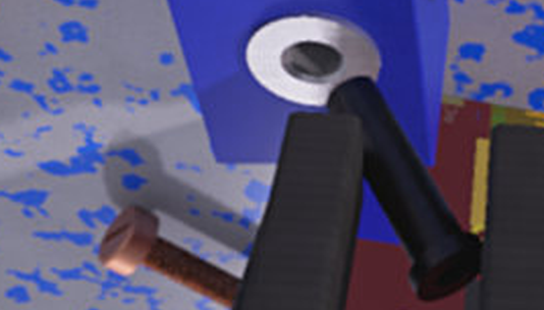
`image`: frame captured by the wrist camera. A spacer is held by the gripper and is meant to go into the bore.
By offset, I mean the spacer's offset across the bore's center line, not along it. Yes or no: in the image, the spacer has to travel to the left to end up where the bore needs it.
Yes

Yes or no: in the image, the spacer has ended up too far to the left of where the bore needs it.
No

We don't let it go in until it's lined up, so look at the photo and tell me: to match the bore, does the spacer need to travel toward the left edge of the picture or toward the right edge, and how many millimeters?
Toward the left edge, 5.2 mm

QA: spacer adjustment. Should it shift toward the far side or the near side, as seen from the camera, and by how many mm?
Far side, 1.9 mm

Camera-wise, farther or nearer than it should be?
Nearer

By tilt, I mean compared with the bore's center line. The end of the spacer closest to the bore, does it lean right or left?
It leans left.

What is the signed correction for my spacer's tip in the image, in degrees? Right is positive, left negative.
32.3°
